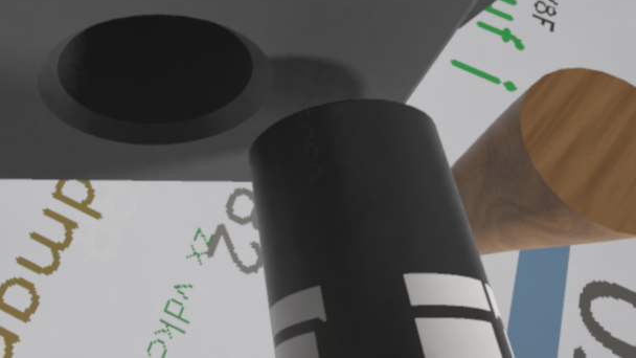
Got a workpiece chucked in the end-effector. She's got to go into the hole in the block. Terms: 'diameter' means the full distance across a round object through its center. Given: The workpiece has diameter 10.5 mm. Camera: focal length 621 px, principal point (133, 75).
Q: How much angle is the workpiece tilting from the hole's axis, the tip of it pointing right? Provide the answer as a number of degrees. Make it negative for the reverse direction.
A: -1
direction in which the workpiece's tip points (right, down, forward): [-0.02, -0.82, 0.57]

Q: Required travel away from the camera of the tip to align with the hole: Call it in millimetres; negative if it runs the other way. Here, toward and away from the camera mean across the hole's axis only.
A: -2.4

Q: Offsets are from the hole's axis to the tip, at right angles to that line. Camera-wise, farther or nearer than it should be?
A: Farther
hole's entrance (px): (154, 89)
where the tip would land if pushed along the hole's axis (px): (328, 92)
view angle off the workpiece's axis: 63°
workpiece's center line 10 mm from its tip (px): (379, 322)
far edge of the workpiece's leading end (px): (332, 178)
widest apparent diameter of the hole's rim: 199 px
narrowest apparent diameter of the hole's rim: 109 px
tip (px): (338, 142)
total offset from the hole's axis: 10.7 mm
